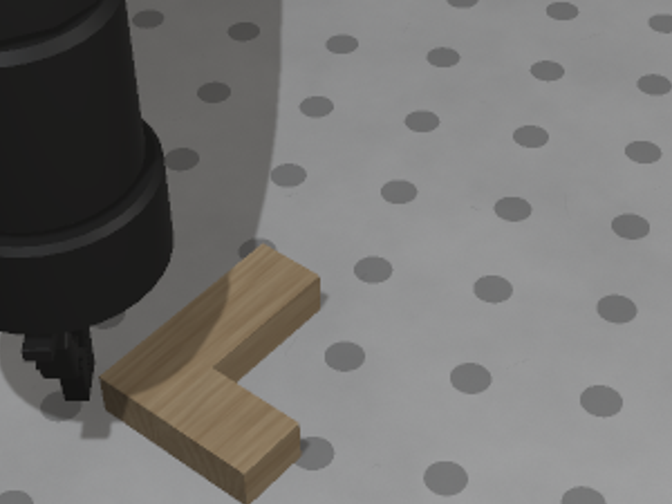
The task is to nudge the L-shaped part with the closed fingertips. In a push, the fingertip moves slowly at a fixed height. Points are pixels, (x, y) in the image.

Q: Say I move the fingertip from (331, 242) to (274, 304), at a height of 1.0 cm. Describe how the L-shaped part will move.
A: It slides along with almost no turn.
